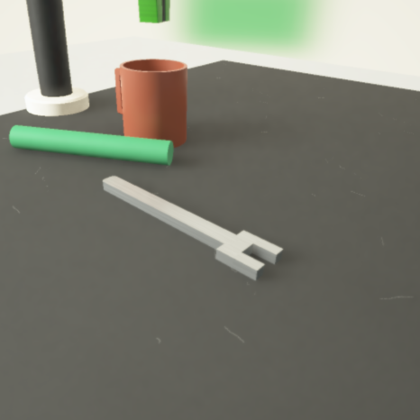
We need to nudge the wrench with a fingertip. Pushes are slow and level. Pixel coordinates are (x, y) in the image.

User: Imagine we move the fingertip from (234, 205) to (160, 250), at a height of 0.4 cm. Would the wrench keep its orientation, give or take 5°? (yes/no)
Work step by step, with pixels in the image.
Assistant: In the image, it goes mostly left.
The center of mass is at (183, 220).
The push's line passes below the center of mass.
Pushing left, below the center of mass, turns it clockwise.
Answer: no
